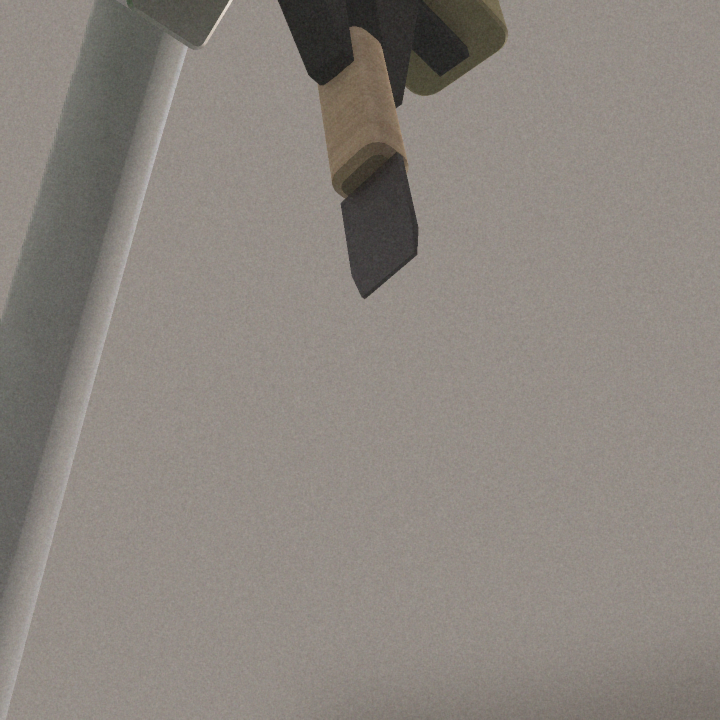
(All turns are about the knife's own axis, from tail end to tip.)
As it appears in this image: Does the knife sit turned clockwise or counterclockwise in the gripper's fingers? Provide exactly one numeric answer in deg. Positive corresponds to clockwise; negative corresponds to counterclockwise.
-6
